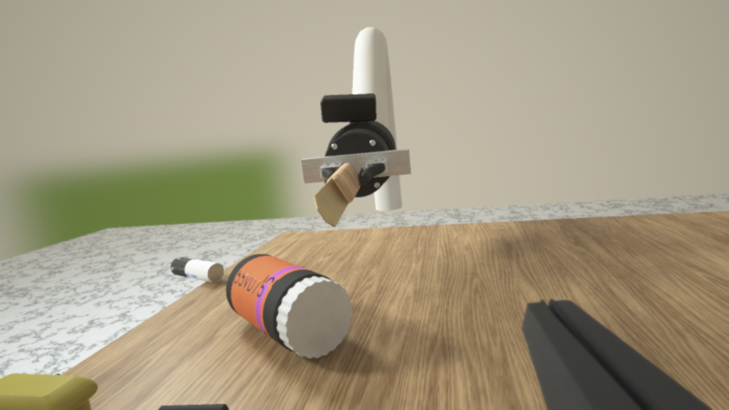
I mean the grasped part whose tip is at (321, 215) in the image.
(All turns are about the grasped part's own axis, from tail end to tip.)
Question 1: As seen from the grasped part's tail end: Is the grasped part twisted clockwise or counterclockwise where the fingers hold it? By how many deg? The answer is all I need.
27.5 degrees clockwise

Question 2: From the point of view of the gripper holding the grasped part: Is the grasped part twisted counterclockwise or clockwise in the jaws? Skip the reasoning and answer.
Clockwise
